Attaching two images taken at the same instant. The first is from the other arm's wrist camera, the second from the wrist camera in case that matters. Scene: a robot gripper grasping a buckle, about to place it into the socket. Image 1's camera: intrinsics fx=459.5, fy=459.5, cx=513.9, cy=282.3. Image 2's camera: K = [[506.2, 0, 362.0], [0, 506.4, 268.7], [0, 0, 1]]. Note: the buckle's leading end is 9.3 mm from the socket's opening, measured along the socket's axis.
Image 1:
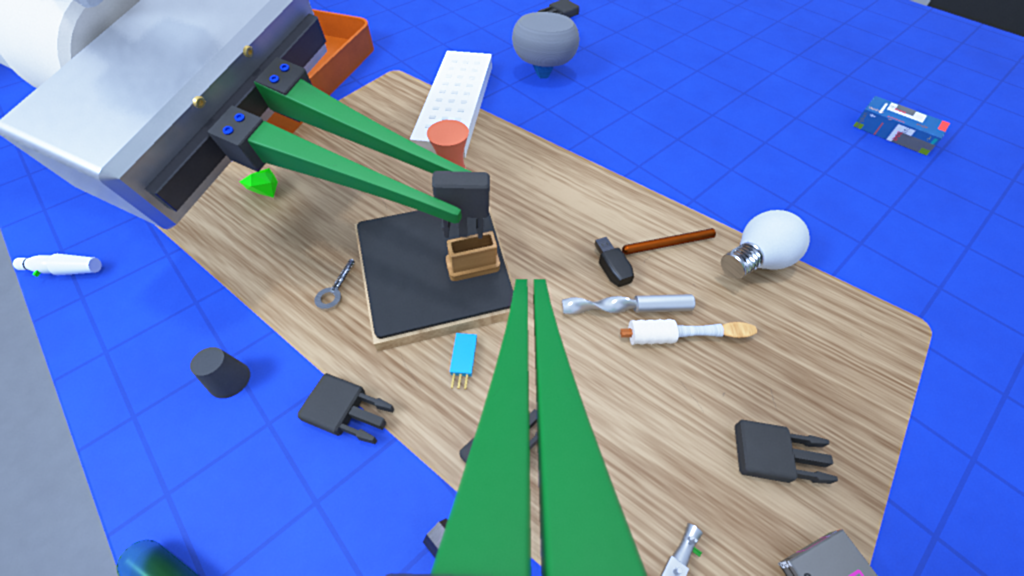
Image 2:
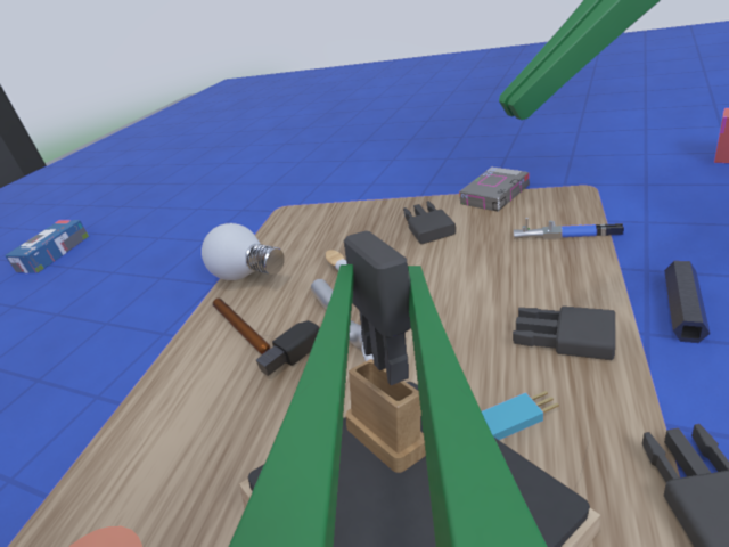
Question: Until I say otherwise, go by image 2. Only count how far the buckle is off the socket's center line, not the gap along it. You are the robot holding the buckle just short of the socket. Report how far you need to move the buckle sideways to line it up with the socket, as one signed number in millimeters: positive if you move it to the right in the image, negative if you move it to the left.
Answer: -0.9 mm
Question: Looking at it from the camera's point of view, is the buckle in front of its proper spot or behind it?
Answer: front
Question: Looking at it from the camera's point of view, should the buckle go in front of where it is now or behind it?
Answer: behind
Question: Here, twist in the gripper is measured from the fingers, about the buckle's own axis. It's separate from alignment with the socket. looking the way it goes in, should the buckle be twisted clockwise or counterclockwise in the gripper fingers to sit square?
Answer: clockwise
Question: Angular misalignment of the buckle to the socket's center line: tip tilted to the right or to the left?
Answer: Right
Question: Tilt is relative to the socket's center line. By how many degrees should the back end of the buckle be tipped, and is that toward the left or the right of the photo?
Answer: 4°, toward the right.
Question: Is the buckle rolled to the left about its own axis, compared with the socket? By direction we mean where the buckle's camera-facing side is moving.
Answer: Yes
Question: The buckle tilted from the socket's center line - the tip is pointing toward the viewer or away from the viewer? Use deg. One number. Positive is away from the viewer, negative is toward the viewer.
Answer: 1
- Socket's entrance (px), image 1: (472, 243)
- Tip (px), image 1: (463, 232)
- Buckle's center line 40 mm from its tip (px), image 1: (461, 179)
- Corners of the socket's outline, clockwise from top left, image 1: (450, 242), (490, 233), (493, 245), (453, 253)
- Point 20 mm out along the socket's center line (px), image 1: (471, 223)
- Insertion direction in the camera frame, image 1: [-0.06, 0.42, 0.90]
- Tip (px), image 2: (385, 365)
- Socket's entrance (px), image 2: (383, 380)
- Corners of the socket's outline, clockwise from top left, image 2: (354, 370), (370, 361), (414, 392), (397, 402)
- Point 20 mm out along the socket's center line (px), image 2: (381, 329)
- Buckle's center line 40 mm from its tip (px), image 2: (373, 249)
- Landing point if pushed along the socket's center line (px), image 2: (386, 388)
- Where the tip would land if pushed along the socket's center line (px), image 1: (464, 241)
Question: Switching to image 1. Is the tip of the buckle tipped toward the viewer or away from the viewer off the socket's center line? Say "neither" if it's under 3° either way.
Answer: Toward
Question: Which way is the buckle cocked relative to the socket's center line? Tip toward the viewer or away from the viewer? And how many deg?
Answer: Toward, 4°
